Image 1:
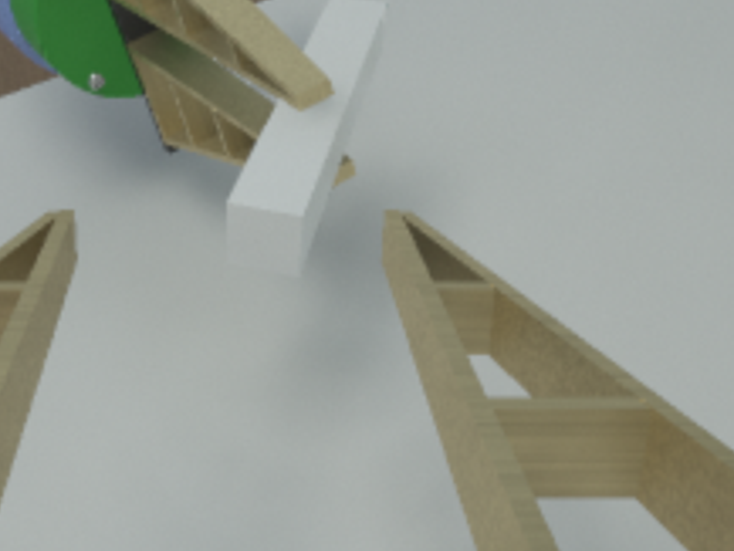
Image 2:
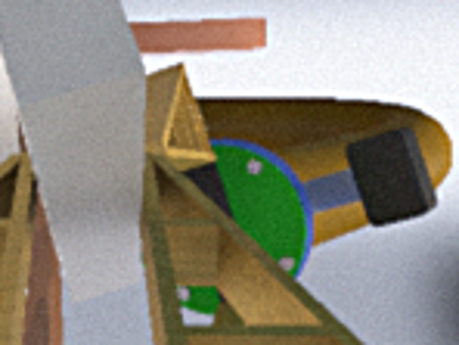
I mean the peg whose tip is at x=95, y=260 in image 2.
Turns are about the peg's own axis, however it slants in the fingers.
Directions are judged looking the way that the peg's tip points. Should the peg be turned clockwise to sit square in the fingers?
yes
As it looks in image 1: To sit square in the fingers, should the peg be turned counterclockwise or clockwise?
counterclockwise
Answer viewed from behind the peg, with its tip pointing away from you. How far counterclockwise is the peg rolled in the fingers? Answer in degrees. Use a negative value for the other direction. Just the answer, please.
17
